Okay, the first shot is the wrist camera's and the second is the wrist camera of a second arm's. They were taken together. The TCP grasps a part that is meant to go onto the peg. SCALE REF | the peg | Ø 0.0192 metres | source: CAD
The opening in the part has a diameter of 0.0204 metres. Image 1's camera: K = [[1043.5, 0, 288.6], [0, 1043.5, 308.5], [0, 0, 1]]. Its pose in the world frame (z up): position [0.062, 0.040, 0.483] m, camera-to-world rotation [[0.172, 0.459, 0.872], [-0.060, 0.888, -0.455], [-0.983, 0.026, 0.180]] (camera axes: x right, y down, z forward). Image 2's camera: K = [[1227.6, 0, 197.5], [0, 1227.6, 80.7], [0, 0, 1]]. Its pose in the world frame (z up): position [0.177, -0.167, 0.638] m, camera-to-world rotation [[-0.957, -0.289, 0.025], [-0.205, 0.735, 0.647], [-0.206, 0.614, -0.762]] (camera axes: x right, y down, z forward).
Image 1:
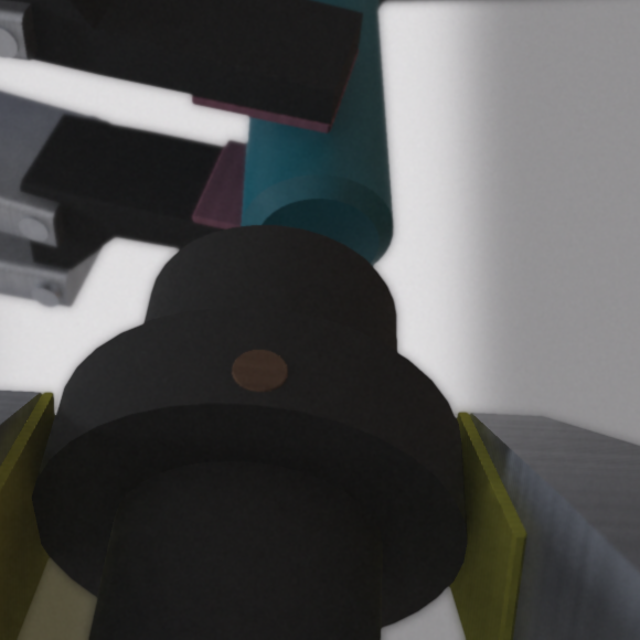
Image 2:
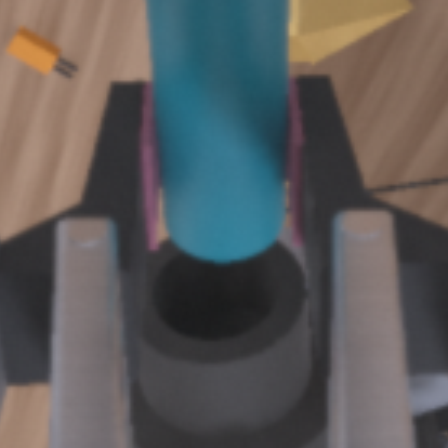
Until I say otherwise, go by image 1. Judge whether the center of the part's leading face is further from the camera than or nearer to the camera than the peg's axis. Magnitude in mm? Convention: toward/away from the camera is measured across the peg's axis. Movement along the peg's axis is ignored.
2 mm further
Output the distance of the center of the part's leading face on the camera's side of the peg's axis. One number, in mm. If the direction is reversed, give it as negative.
-2
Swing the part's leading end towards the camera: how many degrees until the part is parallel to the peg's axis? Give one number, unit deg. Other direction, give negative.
4
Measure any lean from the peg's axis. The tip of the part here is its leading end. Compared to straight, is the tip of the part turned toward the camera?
No
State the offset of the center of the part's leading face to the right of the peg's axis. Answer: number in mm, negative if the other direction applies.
-5
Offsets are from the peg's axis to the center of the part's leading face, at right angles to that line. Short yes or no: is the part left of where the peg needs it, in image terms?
Yes
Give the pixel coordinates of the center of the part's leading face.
(273, 317)
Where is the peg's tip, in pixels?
(317, 243)
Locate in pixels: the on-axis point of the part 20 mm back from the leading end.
(257, 454)
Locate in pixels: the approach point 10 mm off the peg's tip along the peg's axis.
(317, 304)
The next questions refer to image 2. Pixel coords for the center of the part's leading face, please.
(214, 289)
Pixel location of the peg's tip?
(224, 220)
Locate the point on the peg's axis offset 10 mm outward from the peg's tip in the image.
(225, 260)
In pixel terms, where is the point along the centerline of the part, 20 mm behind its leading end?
(225, 366)
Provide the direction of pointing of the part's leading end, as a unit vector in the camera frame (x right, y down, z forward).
[-0.10, -0.76, -0.64]
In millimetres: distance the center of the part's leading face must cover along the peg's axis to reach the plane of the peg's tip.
11 mm
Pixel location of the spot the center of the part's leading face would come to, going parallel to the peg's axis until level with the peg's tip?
(213, 246)
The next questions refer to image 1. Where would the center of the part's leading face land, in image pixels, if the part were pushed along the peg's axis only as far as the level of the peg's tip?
(275, 251)
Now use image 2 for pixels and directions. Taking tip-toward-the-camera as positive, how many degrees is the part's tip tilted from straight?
-3 degrees
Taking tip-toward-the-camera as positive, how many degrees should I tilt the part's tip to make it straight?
3 degrees
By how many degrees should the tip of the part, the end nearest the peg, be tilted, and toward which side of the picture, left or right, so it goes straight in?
3° to the right
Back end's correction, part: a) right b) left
b
